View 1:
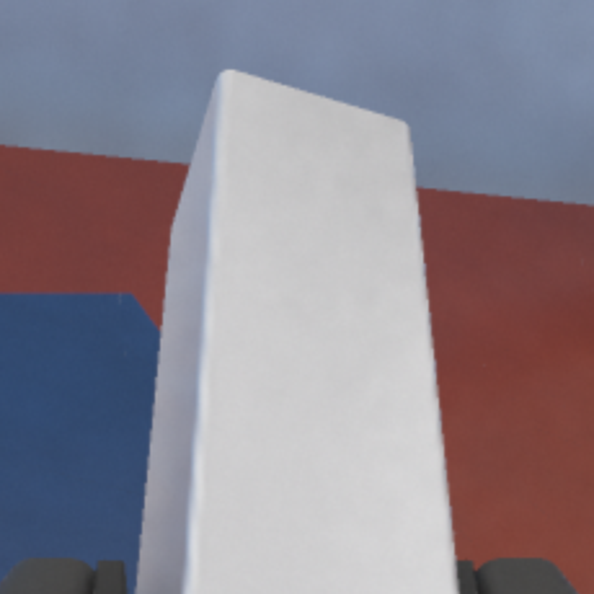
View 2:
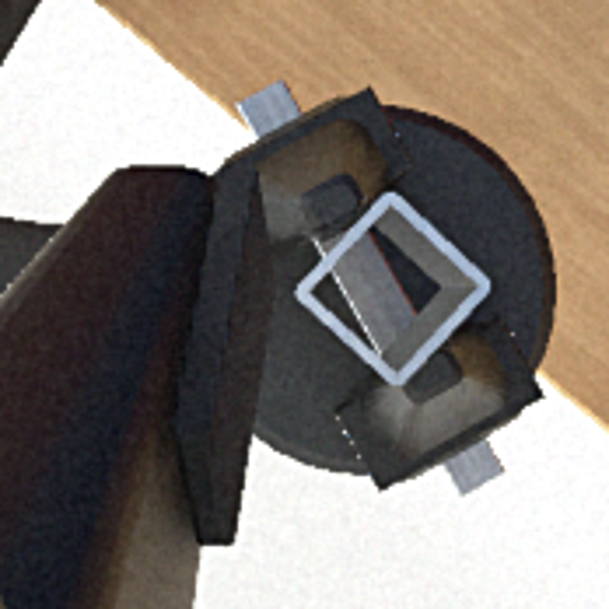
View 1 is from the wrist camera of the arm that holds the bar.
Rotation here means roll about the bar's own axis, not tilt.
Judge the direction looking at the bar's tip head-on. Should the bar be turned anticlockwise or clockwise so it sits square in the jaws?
clockwise
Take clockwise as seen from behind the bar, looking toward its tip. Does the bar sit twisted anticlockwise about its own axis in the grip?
no
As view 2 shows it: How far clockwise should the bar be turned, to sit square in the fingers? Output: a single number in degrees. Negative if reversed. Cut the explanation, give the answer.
18
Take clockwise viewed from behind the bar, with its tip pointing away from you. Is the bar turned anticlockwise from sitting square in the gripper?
no
